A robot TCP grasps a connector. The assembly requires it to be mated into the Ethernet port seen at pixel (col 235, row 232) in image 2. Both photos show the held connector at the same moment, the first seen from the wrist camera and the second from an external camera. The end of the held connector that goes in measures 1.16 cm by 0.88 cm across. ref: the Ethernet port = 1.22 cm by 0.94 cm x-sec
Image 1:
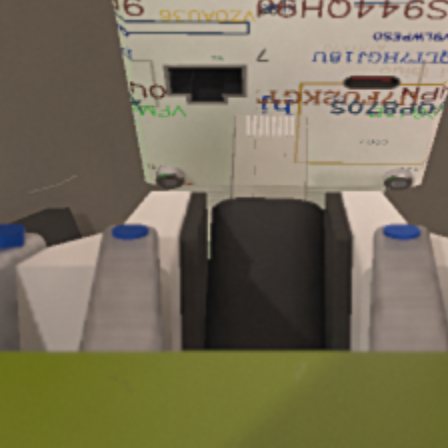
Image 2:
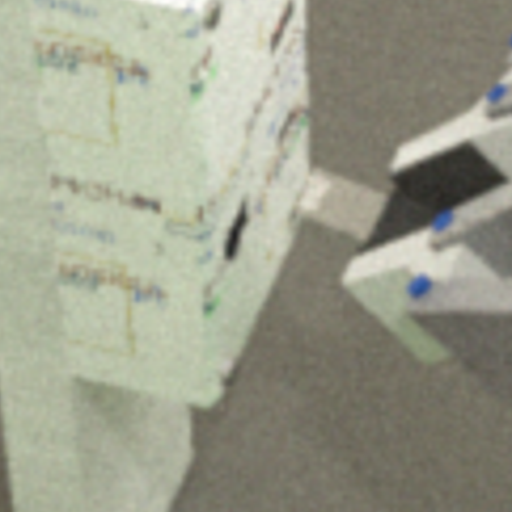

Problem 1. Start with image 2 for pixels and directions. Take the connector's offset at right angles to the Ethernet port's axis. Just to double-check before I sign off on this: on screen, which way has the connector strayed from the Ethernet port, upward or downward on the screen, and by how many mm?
Upward, 8.4 mm

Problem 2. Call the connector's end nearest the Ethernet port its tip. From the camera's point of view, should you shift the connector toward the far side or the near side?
The near side

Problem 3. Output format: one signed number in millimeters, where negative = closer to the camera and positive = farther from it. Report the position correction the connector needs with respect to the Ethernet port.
-6.8

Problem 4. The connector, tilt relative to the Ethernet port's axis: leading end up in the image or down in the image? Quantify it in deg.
Up, 8°

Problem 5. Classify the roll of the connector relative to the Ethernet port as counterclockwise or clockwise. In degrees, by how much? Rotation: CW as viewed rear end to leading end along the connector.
Counterclockwise, 1°

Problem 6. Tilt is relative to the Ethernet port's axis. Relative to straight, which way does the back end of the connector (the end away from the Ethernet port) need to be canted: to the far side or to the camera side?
Camera side

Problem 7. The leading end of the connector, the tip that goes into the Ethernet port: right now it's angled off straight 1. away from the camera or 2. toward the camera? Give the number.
2
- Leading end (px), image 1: (270, 122)
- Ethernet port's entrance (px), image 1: (206, 81)
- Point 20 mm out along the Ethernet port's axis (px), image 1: (201, 182)
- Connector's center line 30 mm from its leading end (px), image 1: (265, 305)
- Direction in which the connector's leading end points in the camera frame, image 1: [0.03, -0.91, 0.42]
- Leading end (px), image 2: (299, 199)
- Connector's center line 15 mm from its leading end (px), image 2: (375, 229)
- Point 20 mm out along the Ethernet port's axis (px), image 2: (340, 256)
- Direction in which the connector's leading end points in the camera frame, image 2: [-0.93, -0.36, 0.02]
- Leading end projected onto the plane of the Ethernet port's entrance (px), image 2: (254, 189)
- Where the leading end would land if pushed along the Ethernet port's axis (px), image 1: (270, 80)

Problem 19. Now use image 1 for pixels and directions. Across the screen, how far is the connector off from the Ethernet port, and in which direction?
10.8 mm to the right

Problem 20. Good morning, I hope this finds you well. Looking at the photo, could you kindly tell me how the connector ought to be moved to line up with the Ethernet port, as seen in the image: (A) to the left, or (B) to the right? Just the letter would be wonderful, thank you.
A
